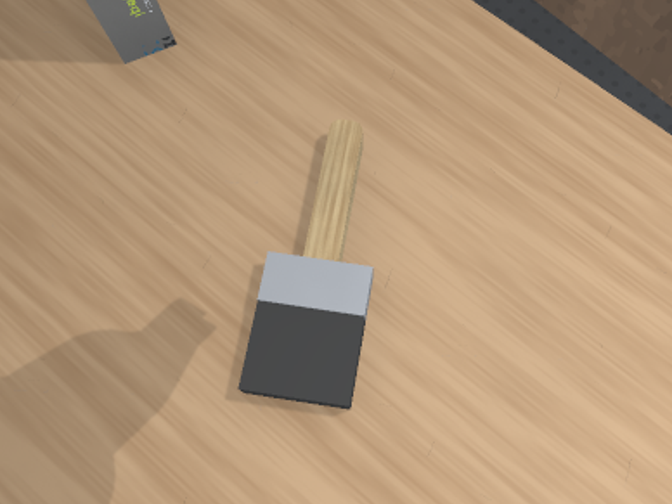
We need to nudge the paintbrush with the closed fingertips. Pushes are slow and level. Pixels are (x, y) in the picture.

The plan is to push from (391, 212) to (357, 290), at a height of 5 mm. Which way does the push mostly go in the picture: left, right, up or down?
down

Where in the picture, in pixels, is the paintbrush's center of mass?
(318, 281)

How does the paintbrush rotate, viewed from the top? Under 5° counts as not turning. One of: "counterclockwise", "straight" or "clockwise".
clockwise
